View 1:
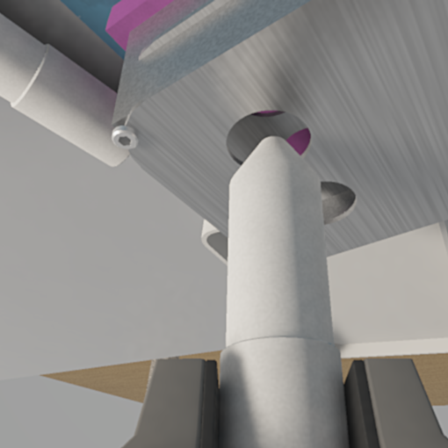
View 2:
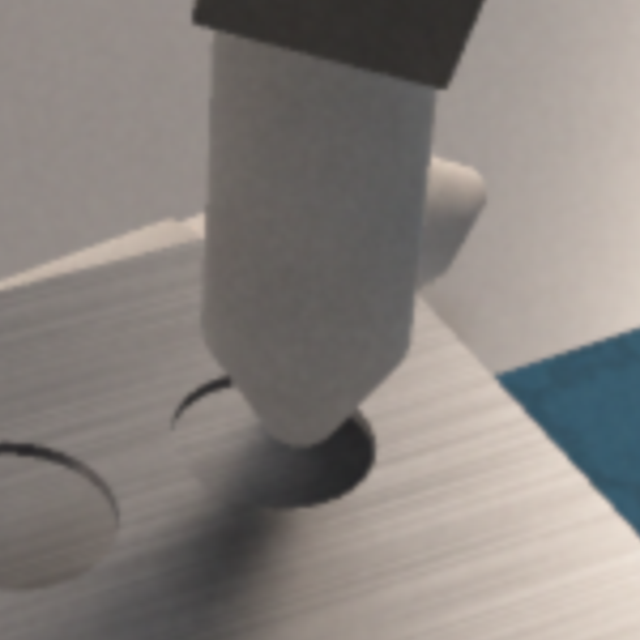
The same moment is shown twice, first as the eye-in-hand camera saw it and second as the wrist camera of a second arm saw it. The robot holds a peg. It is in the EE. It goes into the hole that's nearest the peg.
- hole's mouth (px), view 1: [268, 143]
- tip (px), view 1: [273, 146]
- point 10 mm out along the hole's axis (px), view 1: [269, 172]
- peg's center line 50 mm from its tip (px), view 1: [279, 331]
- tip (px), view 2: [299, 424]
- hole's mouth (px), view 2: [273, 438]
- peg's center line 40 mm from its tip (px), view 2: [321, 116]
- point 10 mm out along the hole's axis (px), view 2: [283, 368]
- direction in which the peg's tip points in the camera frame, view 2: [0.01, 0.78, 0.62]
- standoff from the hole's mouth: 3.4 mm
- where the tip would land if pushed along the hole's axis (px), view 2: [295, 447]
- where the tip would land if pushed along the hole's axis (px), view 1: [273, 136]
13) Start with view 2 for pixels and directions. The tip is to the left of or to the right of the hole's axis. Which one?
right
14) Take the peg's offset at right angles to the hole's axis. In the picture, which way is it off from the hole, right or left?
right
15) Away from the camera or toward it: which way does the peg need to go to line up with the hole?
away
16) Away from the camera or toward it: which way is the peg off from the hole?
toward
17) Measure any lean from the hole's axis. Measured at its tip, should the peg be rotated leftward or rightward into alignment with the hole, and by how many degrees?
Leftward, 3°
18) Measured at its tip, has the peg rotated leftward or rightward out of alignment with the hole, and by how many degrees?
Rightward, 3°
